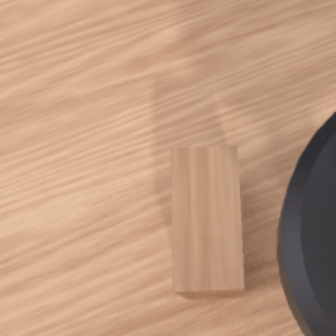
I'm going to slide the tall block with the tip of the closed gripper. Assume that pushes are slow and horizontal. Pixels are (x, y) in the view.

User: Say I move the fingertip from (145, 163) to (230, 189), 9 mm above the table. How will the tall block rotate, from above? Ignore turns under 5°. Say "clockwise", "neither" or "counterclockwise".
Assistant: clockwise
